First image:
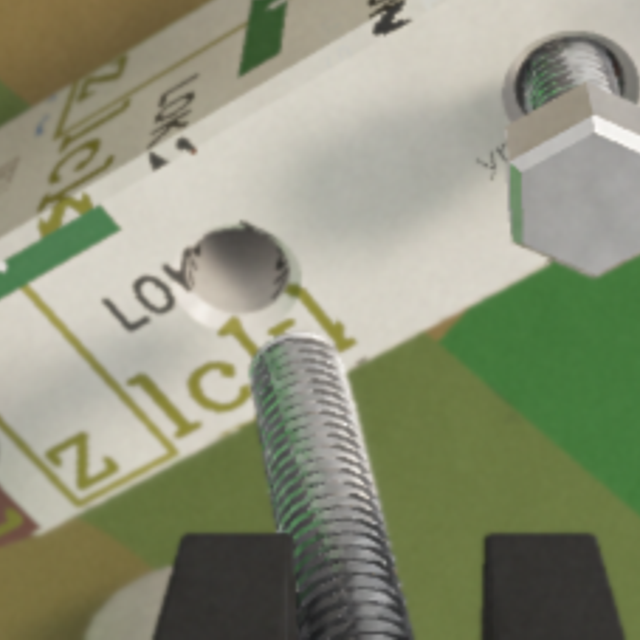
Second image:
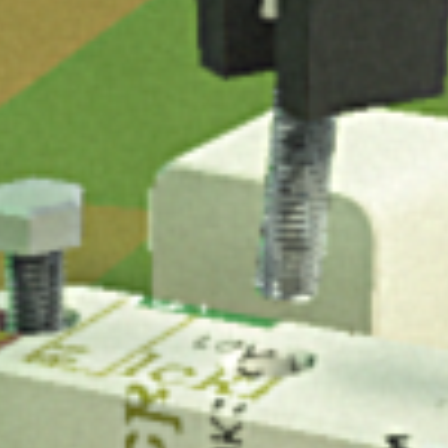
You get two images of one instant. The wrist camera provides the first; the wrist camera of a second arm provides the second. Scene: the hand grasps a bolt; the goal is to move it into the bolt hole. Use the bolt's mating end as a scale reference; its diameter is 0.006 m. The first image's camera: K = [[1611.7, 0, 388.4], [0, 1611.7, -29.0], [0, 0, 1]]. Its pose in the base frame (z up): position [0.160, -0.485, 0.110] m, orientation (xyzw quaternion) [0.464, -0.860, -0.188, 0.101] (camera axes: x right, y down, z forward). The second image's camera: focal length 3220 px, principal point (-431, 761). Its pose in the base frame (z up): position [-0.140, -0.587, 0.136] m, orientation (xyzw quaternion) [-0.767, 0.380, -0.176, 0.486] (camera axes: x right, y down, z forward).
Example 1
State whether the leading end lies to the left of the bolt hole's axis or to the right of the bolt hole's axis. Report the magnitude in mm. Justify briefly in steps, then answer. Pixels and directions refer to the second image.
Leading end at (286, 288), bolt hole at (268, 361)
Gap along the axis ≈ 8.7 mm
Pushed straight in, it lands at (286, 377)
Its miss has a component of 17.7 px right
Scale that way ≈ 10.94 px/mm
Offset = 17.7 / 10.94 = 1.6 mm
=> Right, 1.6 mm

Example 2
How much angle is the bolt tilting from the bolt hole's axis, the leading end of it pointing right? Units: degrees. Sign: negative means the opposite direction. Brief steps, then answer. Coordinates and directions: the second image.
Leading end at (286, 288)
10 mm back along its center line: (297, 191)
If it were straight, that would be at (287, 183)
The difference has a component of 10.0 px right
At about 11.38 px/mm, that's 10.0 / 11.38 = 0.9 mm
Its back end leans asin(0.9 / 10) = 5° that way, so its leading end points left
=> -5

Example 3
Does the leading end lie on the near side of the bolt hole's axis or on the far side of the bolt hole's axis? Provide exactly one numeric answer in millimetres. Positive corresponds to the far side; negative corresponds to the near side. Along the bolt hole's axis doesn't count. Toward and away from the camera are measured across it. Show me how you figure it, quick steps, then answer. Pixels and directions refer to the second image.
The second image: leading end at (286, 288), bolt hole at (268, 361)
The first image: leading end at (295, 367), bolt hole at (236, 278)
Let g be the gap along the axis, d the offset away from the second image's camera, and s the offset to the right in the second image
s ≈ 1.6 mm
In the second image it looks 6.6 mm out along the axis: 0.93 g + 0.37 d = 6.6
In the first image it looks 4.4 mm across the axis (right is positive): -0.95 d + 0.31 s = 4.4
Solving: g = 8.7 mm, d = -4.1 mm
=> -4.1

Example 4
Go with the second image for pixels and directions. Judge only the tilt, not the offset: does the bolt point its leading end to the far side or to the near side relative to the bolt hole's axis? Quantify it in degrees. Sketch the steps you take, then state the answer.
If it were straight, the bolt would be seen about 70° from end-on
It's seen about 60° from end-on
Its back end leans 70 - 60 = 10° to the near side, so its leading end points to the far side
=> Far side, 10 deg
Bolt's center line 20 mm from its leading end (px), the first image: (348, 613)
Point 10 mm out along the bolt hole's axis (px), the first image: (222, 375)
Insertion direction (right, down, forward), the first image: [0.00, -0.42, 0.91]
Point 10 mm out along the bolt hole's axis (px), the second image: (268, 260)
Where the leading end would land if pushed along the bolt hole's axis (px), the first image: (301, 284)
